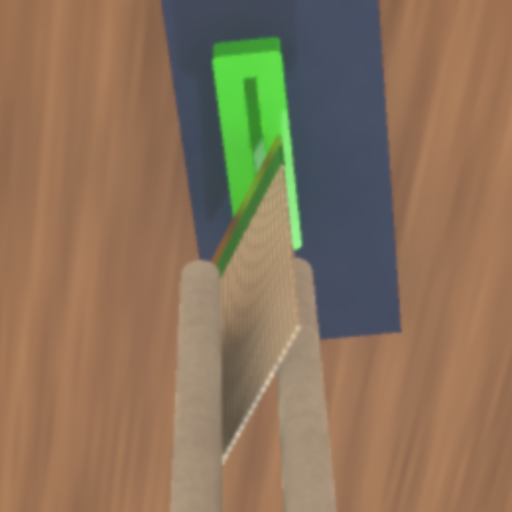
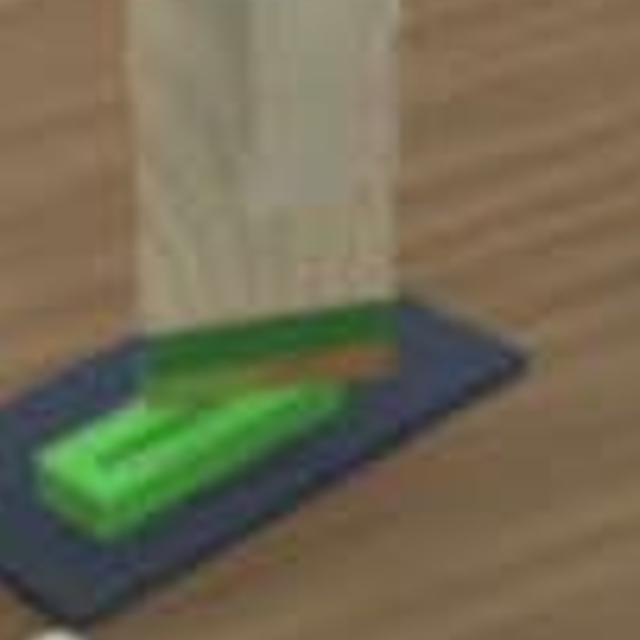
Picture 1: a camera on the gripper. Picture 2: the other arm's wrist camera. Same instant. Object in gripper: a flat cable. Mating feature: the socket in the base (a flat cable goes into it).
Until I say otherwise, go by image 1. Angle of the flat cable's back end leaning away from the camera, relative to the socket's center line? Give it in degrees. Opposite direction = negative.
-3
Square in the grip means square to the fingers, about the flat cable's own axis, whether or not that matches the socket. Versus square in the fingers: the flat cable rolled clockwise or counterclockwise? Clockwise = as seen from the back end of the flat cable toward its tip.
Clockwise
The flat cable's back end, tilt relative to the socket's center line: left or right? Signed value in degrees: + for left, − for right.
-1
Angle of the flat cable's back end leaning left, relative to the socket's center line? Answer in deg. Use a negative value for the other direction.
-1
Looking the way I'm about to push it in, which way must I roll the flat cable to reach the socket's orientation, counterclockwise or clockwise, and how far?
Counterclockwise, 31°.
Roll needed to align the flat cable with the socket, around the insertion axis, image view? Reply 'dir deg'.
ccw 31
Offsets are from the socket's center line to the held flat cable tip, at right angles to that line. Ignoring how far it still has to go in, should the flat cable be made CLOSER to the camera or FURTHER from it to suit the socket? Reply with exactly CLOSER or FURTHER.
CLOSER
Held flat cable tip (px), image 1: (244, 203)
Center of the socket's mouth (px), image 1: (258, 156)
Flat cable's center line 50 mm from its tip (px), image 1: (252, 401)
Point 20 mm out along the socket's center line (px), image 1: (261, 226)
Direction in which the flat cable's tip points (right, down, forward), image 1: [-0.02, -0.37, 0.93]
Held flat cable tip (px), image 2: (267, 389)
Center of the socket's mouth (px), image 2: (194, 411)
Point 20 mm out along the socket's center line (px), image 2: (198, 255)
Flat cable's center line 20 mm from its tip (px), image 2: (266, 236)
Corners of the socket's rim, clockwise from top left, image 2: (92, 458), (277, 359), (290, 366), (106, 467)
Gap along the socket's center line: 0.8 mm
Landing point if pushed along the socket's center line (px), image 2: (267, 395)
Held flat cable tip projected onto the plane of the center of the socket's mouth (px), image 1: (244, 200)
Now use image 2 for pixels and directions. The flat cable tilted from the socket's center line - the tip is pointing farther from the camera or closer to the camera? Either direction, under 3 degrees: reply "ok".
ok
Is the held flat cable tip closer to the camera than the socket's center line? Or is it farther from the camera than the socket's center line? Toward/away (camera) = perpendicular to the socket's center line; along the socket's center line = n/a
Farther
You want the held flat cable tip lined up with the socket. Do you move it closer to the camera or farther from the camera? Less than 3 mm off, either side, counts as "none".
Closer
